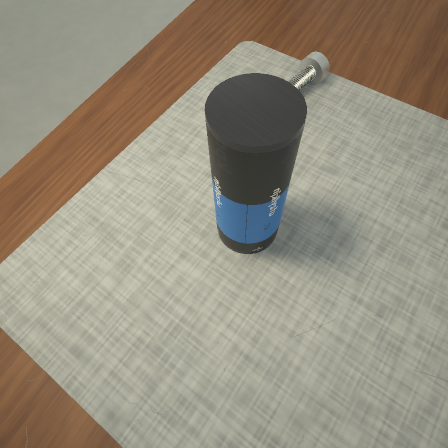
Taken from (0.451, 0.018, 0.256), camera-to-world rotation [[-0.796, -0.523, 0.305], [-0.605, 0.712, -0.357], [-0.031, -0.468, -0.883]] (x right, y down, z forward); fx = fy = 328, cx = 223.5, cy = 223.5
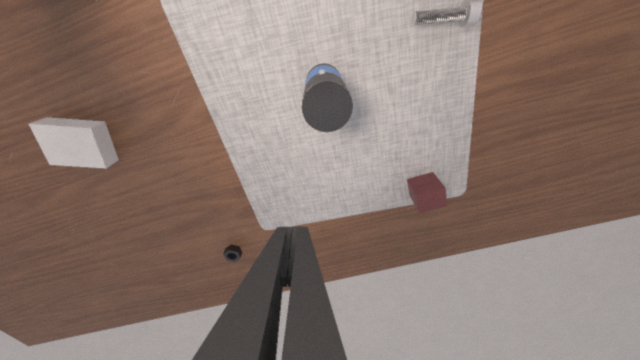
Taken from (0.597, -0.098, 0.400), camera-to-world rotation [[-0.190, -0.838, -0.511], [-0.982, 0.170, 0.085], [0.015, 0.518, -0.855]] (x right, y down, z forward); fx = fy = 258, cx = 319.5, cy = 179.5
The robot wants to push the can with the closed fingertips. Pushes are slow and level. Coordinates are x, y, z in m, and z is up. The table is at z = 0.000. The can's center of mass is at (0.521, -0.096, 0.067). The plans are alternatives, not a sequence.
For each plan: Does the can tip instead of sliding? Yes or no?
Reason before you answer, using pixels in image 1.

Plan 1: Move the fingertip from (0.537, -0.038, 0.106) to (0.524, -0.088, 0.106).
Center of mass: (250, 182)
Path: (169, 196) to (242, 151)
The push is 0.106 m up, and the edge of the base is 0.026 m past the center of mass.
Tipping takes table friction over about 0.2, and most tables have more.
Answer: Yes

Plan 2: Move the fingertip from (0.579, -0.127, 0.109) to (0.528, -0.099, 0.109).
Center of mass: (250, 182)
Path: (209, 72) to (247, 131)
The push is 0.109 m up, and the edge of the base is 0.026 m past the center of mass.
Tipping takes table friction over about 0.2, and most tables have more.
Answer: Yes
